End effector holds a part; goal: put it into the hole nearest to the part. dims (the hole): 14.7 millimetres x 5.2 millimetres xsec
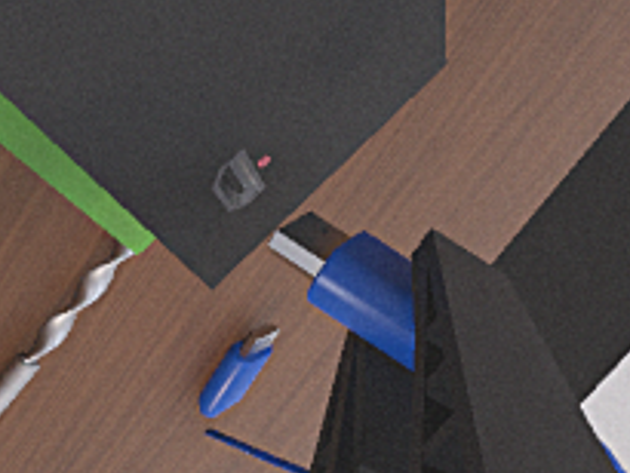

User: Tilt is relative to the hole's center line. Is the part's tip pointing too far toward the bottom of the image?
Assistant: Yes
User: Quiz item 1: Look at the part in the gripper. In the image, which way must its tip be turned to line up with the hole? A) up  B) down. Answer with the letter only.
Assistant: A
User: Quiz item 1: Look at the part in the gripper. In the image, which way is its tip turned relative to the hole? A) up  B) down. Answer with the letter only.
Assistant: B
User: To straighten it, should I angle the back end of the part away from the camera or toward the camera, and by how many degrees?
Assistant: Toward the camera, 7 degrees
